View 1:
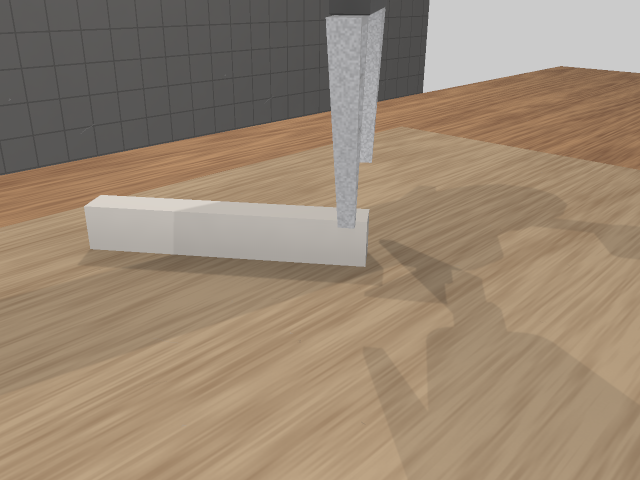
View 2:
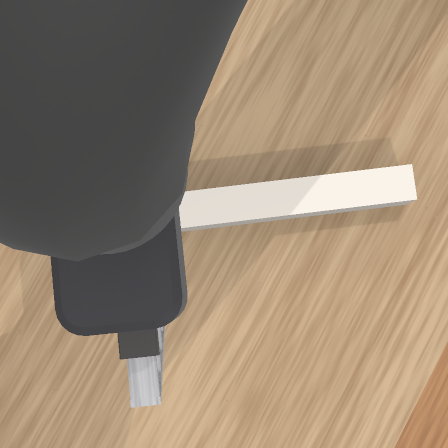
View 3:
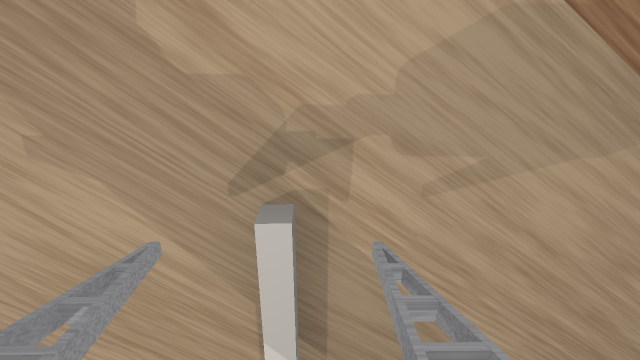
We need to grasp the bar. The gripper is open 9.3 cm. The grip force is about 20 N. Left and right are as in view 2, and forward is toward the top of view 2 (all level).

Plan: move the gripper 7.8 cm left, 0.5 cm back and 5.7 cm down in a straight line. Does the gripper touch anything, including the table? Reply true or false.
true
